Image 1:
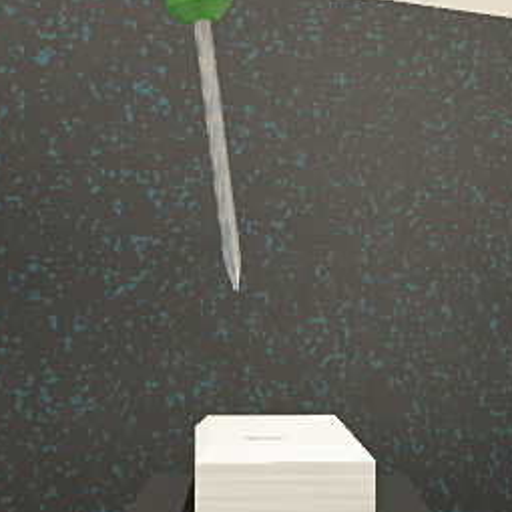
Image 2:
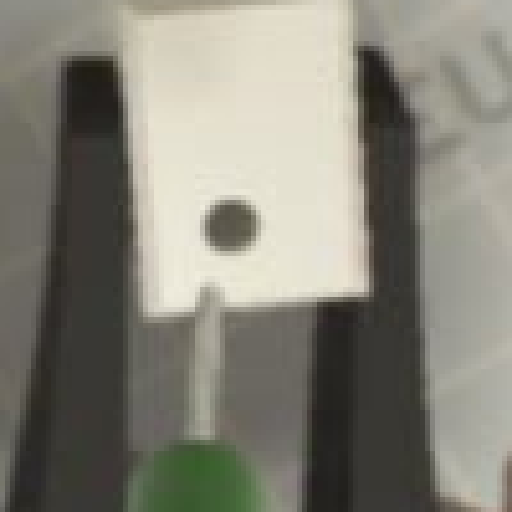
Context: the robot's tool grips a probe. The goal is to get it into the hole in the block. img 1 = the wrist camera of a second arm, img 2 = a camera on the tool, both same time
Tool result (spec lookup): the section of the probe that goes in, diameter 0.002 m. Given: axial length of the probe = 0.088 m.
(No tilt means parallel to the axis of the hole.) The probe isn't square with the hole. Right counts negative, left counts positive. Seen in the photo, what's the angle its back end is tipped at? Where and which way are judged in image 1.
8°

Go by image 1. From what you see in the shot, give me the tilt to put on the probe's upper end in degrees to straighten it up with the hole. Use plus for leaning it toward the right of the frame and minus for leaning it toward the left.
8°

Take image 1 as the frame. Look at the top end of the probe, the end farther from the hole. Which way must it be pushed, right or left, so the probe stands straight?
Right

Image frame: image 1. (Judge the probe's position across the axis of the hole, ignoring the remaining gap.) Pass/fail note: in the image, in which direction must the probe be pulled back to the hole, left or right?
Right

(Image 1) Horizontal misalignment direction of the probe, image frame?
left

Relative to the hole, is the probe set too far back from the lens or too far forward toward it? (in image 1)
Too far back from the lens, 2 mm.
